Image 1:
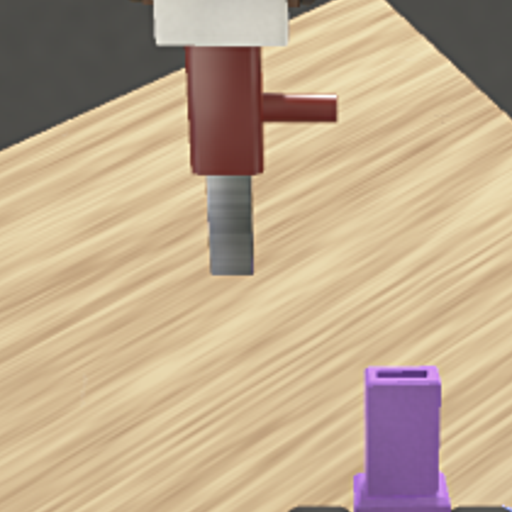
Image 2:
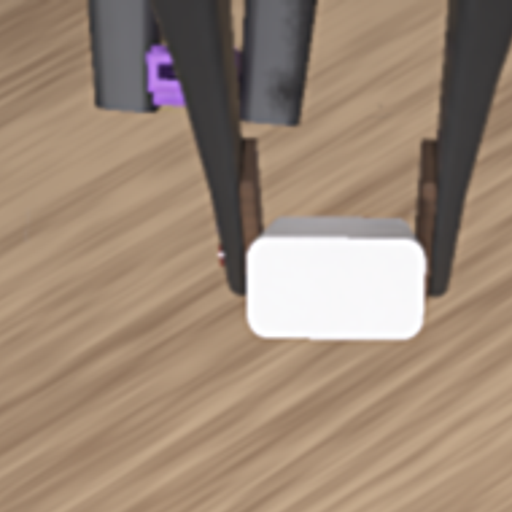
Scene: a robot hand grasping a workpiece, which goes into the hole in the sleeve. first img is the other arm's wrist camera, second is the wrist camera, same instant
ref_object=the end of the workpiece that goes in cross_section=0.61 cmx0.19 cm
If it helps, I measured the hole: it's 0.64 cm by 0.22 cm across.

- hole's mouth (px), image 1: (402, 373)
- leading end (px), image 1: (232, 273)
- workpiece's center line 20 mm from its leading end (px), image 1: (227, 132)
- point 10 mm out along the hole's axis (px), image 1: (403, 299)
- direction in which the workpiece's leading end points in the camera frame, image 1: [-0.02, 0.94, 0.34]
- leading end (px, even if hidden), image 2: (342, 236)
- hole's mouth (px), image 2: (180, 71)
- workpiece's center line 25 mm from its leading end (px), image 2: (340, 253)
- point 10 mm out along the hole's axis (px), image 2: (172, 69)
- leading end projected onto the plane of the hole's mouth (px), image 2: (342, 233)
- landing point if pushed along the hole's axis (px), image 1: (234, 314)

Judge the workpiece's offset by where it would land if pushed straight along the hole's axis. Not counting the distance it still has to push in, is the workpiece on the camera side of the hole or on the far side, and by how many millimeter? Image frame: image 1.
On the far side, 21.5 mm.

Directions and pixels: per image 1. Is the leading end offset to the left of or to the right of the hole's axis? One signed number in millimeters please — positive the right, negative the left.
-22.2

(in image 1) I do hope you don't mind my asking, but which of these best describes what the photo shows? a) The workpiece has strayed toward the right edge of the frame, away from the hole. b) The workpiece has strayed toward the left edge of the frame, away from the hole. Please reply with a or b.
b

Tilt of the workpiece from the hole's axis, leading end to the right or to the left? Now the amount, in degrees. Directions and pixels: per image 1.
1 degree left

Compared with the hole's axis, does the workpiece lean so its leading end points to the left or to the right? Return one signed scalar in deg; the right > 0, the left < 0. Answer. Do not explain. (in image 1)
-1

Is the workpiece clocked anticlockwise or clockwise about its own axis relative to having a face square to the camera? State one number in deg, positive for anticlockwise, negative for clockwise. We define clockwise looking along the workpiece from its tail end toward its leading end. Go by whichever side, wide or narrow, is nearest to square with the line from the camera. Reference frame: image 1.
-5

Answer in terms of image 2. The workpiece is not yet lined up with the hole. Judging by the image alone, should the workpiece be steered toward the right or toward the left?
Toward the left

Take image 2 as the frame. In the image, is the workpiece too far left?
No
